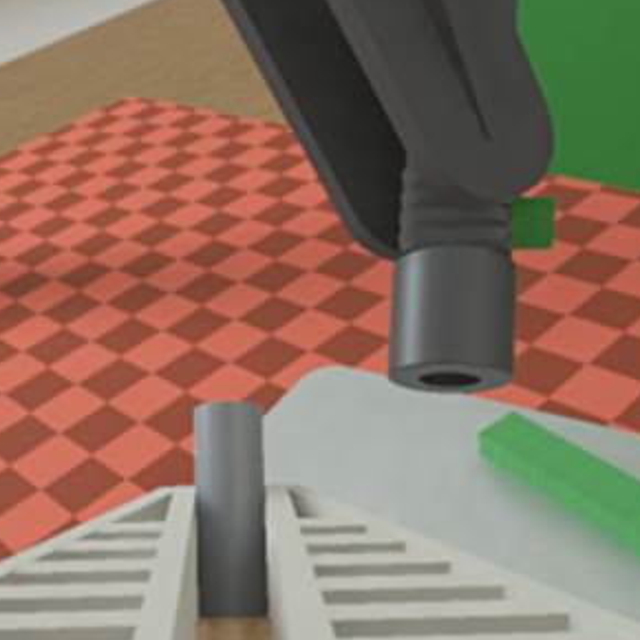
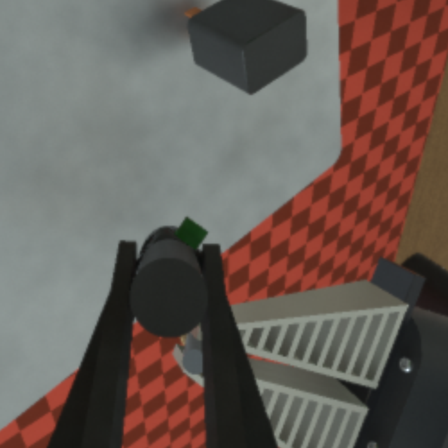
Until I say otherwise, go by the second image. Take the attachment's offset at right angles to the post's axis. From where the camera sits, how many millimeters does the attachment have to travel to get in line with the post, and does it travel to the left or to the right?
16 mm, to the right
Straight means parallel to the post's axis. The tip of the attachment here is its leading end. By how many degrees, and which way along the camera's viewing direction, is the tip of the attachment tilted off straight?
5° away from the camera
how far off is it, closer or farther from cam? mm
closer, 34 mm
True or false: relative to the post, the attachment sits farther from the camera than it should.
False
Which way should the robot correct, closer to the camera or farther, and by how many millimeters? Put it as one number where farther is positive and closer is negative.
+34 mm
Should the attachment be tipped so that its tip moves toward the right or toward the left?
Its tip should move toward the right.
